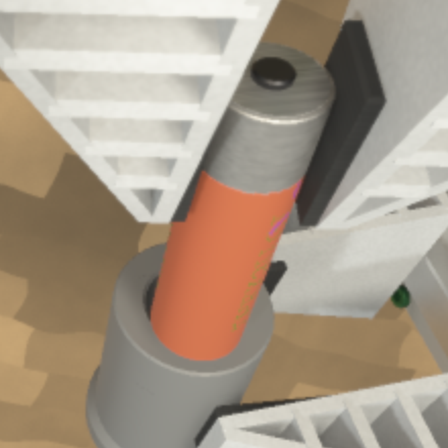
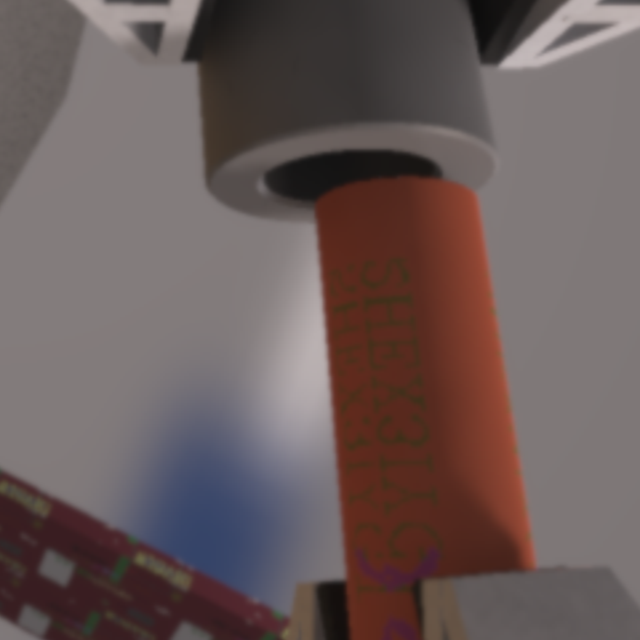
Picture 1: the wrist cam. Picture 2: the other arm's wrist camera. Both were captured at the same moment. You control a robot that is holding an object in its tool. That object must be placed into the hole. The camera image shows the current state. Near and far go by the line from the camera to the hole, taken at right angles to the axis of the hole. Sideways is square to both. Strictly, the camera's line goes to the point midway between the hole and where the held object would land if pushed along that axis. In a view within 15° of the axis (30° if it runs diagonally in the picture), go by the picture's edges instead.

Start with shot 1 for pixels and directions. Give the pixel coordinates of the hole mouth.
(193, 303)
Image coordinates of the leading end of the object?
(195, 322)
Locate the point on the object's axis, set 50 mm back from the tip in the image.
(271, 77)
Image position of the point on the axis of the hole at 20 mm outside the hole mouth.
(217, 227)
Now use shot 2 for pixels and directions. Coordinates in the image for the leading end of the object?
(394, 200)
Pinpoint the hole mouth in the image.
(347, 181)
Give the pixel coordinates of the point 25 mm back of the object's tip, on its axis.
(429, 491)
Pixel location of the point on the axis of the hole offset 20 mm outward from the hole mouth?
(377, 407)
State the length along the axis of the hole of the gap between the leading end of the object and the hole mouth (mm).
1.4 mm
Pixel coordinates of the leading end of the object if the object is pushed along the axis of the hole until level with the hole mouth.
(391, 186)
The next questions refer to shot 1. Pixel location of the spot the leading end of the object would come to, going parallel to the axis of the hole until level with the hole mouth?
(194, 327)
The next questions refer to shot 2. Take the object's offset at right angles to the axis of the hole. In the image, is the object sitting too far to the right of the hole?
Yes
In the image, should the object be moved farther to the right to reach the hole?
No
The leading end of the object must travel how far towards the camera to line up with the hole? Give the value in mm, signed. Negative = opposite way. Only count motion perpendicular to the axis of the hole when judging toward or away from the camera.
2.5
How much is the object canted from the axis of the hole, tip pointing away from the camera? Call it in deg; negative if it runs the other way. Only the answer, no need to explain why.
1
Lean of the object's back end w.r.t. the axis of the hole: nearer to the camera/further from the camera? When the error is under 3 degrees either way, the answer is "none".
none
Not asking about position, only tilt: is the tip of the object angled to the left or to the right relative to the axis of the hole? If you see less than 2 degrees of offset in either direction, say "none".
none
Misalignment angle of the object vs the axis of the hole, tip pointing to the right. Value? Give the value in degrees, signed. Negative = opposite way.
1
